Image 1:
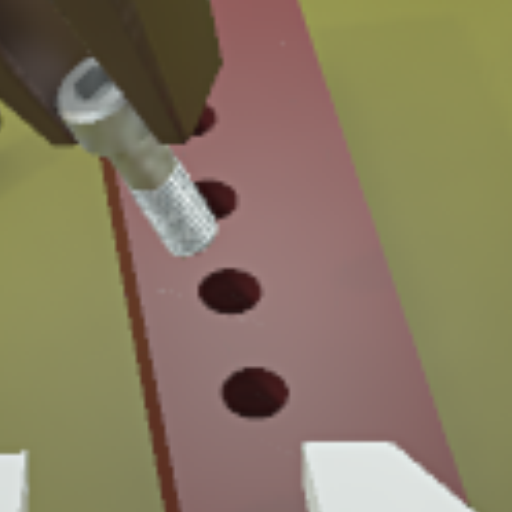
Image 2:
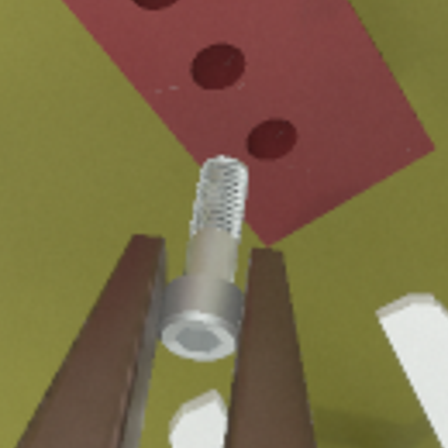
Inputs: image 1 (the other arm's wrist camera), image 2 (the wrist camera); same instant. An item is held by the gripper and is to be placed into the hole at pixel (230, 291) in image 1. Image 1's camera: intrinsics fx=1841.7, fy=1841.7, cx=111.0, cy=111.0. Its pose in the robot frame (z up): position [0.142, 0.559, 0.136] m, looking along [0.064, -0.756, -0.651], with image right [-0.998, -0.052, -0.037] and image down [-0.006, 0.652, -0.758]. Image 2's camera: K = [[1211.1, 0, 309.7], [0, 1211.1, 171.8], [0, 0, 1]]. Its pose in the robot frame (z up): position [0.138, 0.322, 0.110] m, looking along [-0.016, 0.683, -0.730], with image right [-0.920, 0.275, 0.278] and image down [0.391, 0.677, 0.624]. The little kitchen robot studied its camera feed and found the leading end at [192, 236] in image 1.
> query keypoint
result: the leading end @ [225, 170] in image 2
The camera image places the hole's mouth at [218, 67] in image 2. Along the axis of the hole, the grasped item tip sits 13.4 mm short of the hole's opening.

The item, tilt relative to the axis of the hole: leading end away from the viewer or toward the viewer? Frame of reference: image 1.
away

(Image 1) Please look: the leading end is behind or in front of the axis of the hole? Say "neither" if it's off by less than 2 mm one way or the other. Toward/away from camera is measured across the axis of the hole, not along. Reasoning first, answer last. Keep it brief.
Image 1: leading end at [192, 236], hole at [230, 291]
Image 2: leading end at [225, 170], hole at [218, 67]
Let g be the gap along the axis, d the offset away from image 1's camera, and s the offset to the right in image 1
s ≈ -4.1 mm
In image 1 it looks 5.7 mm out along the axis: 0.69 g + 0.72 d + 0.01 s = 5.7
In image 2 it looks 12.0 mm out along the axis: 0.6 g - 0.8 d - 0.04 s = 12.0
Solving: g = 13.3 mm, d = -4.8 mm
Final answer: in front

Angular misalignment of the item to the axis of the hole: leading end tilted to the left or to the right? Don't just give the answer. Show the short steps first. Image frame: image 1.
Leading end at [192, 236]
20 mm back along its center line: [113, 111]
If it were straight, that would be at [190, 92]
The difference has a component of 77.1 px to the left
At about 10.1 px/mm, that's 77.1 / 10.1 = 7.6 mm
Its rear end leans asin(7.6 / 20) = 22° that way, so its leading end points to the right
Final answer: right
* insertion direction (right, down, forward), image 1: [0.04, 0.76, 0.65]
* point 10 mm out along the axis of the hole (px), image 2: [236, 113]
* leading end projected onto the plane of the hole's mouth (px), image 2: [201, 106]
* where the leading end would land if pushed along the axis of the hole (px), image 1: [193, 322]

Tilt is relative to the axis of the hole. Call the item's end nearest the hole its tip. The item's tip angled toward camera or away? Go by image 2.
toward
